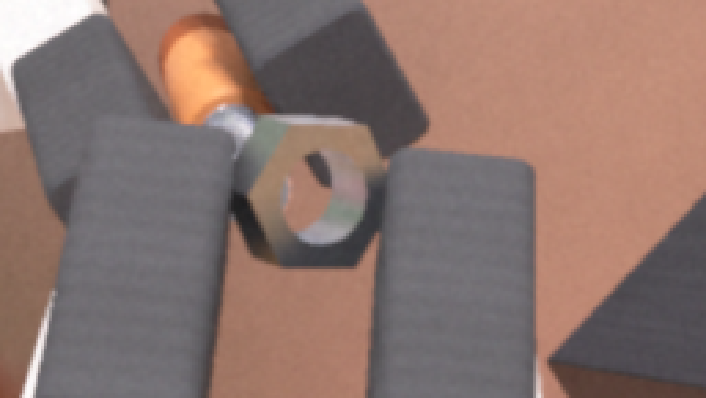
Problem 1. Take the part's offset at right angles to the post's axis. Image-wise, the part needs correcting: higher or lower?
Lower
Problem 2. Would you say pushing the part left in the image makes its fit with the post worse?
No
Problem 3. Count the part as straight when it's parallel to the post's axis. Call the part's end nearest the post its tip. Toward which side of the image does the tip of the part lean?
Left
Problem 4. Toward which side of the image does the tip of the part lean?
Left
